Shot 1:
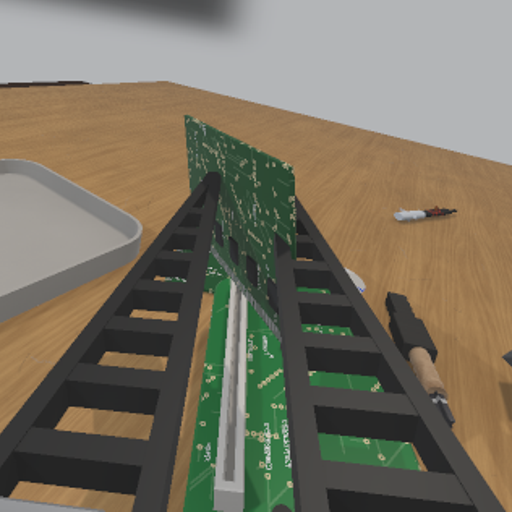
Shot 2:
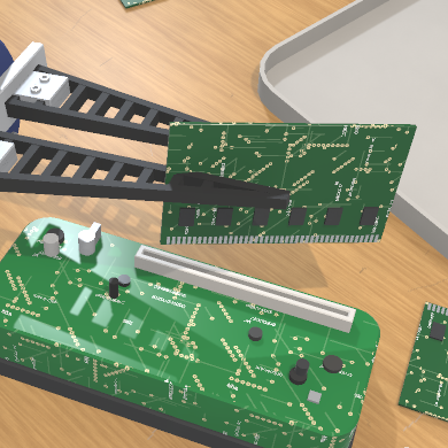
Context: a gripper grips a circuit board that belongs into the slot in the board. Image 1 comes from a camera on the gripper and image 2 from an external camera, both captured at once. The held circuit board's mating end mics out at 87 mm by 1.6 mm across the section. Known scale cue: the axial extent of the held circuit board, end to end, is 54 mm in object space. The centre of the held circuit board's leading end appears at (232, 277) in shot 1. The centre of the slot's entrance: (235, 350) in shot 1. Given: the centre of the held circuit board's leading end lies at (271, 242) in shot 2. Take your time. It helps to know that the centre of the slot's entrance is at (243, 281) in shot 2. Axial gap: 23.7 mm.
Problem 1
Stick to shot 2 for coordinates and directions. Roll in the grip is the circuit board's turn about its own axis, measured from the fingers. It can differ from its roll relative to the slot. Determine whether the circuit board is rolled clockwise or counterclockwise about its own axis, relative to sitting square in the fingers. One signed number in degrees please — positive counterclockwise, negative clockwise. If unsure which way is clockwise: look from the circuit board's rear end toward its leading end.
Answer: 26

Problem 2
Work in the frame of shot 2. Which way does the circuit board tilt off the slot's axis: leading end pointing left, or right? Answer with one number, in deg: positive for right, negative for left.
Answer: -1

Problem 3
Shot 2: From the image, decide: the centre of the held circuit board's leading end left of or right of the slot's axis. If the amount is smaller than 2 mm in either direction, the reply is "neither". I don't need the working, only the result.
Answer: right

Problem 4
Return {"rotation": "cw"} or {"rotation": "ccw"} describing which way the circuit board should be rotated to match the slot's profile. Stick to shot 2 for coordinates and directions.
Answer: {"rotation": "cw"}

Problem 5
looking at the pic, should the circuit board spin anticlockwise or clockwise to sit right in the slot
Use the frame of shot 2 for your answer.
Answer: clockwise

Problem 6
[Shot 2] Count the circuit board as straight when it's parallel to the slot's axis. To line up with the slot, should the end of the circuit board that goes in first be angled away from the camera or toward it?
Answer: away

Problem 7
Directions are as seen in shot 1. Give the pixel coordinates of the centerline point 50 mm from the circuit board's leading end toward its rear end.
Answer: (224, 143)

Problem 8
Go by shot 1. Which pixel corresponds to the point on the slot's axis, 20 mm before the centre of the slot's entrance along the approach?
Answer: (237, 300)

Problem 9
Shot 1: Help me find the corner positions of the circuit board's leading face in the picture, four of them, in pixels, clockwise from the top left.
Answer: (194, 231), (197, 230), (294, 353), (289, 355)

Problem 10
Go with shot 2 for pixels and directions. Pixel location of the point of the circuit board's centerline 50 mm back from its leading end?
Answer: (293, 133)

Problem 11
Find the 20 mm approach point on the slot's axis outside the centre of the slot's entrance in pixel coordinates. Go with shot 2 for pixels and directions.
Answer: (249, 247)

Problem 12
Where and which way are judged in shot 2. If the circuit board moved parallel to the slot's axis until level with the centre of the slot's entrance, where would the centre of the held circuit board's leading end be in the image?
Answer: (263, 283)

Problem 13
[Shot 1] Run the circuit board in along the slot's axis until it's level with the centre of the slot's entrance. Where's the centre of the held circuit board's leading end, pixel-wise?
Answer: (229, 334)

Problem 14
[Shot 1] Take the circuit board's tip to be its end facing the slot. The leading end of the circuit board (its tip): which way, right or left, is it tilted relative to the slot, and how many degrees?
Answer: Right, 5°

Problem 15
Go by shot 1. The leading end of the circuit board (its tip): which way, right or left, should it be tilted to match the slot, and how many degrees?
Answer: Left, 5°
